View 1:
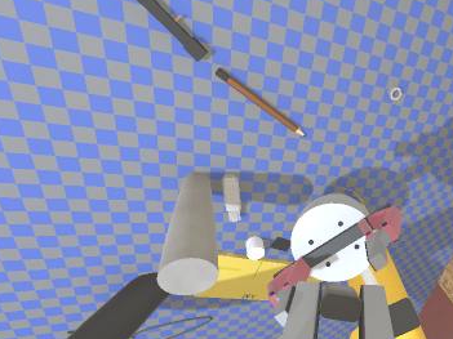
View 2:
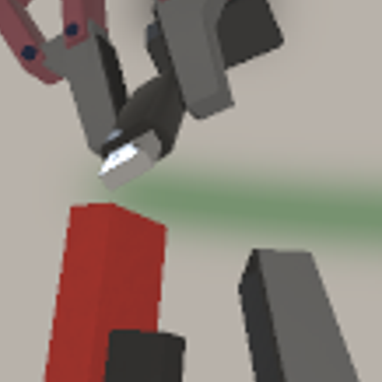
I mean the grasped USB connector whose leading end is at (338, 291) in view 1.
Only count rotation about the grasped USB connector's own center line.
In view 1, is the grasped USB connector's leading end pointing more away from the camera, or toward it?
away
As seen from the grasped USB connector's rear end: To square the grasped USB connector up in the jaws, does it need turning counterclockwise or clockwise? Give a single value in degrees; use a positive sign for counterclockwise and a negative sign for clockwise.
6
